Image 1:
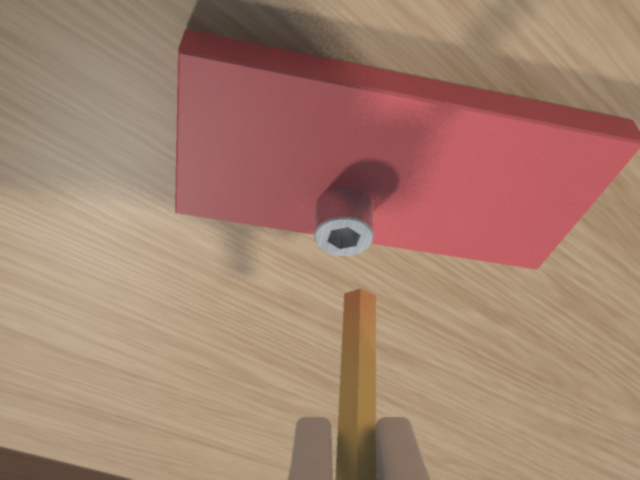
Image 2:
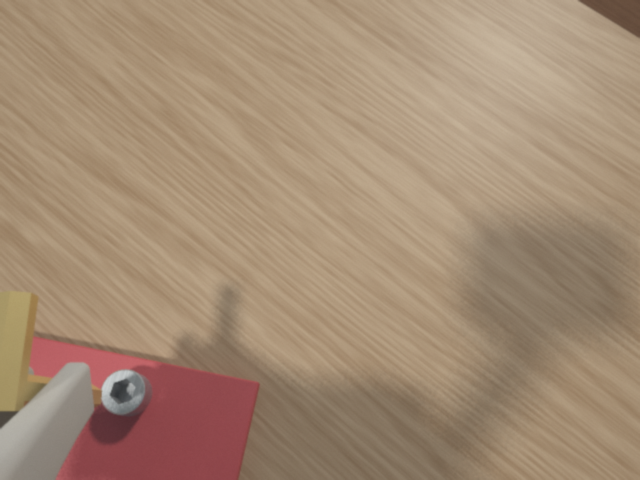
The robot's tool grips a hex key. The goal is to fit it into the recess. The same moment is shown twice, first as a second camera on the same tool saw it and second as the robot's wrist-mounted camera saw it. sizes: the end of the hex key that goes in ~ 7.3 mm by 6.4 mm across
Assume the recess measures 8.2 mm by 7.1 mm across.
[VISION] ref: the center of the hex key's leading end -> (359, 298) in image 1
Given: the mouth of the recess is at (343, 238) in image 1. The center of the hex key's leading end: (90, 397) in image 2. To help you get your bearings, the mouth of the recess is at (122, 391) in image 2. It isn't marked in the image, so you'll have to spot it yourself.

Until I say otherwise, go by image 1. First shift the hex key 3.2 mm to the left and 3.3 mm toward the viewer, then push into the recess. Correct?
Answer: Not yet. That move goes the wrong way. Swing the hex key's rear end 2° to the right and 4° away from the viewer, pivoting on its leading end. Turn it 12° clockwise, as seen from its rear end. Shift the hex key 3.2 mm to the left and 3.3 mm away from the viewer. Then push it straight in.
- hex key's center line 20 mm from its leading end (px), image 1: (357, 385)
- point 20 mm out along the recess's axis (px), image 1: (344, 311)
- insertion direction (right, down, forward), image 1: [0.02, -0.76, 0.65]
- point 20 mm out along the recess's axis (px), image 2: (101, 384)
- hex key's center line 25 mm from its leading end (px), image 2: (58, 394)
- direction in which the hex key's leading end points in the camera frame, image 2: [-0.08, 0.29, 0.95]
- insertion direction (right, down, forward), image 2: [-0.04, 0.36, 0.93]
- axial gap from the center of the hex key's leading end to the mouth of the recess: 18.9 mm
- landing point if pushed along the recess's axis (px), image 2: (111, 403)
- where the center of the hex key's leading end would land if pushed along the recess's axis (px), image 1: (357, 228)

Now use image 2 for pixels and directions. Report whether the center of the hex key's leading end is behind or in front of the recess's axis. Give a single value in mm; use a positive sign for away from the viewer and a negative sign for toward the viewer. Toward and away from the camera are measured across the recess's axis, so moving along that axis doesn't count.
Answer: +1.9

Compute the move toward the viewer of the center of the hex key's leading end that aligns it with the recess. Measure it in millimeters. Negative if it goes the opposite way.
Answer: +1.9

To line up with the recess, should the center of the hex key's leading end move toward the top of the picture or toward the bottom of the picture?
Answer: up

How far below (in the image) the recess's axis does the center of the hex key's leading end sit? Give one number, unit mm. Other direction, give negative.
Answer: +4.2
